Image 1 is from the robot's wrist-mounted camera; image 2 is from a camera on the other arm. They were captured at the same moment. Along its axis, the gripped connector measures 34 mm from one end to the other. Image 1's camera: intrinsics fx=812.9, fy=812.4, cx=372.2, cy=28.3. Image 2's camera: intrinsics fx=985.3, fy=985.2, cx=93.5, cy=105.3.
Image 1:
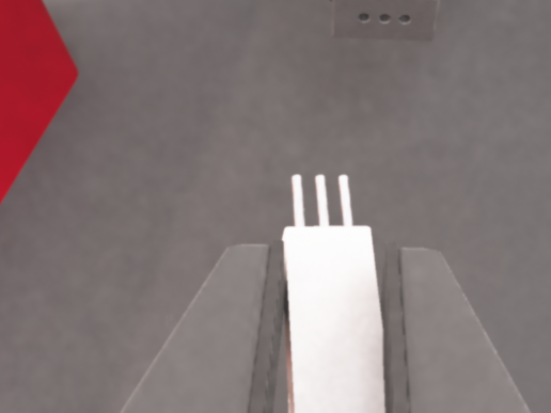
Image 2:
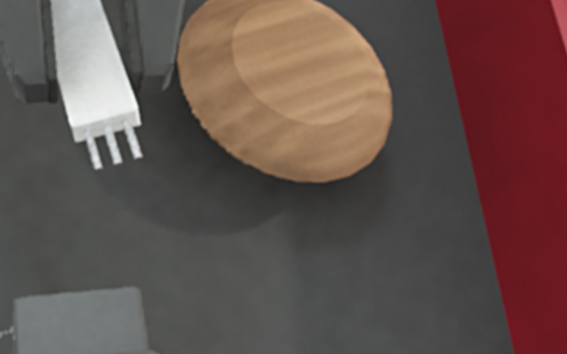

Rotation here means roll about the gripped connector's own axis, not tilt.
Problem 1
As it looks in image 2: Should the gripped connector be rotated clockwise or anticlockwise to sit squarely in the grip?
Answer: clockwise
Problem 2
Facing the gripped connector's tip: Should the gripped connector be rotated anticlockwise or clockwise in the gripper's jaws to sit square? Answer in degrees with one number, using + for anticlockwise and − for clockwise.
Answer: -9
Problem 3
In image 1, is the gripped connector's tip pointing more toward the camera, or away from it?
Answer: away
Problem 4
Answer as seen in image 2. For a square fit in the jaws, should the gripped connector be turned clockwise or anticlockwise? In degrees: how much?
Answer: clockwise, 9°
